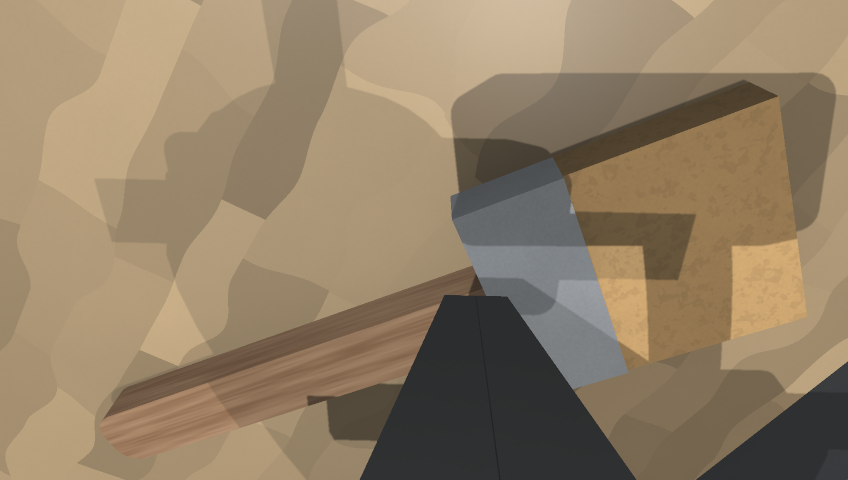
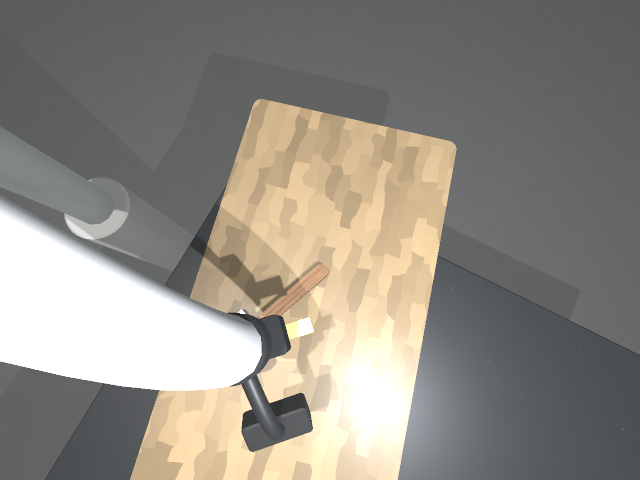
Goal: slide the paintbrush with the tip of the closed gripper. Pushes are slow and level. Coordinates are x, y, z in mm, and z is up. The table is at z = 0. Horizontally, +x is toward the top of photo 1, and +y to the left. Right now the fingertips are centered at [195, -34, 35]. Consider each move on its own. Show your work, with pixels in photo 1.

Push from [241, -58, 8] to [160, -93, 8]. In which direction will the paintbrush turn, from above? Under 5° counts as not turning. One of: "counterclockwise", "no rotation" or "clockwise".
Center of mass: [496, 302]
Path: [598, 45] to [683, 359]
Looking along the push, its line passes 40 mm left of the center of mass.
Pushing on the left turns it clockwise.
Answer: clockwise

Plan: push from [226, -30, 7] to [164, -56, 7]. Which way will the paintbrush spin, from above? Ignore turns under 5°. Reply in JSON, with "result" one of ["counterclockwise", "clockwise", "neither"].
Center of mass: [496, 302]
Path: [452, 116] to [546, 344]
Looking along the push, its line passes 8 mm left of the center of mass.
Pushing on the left turns it clockwise.
Answer: {"result": "clockwise"}
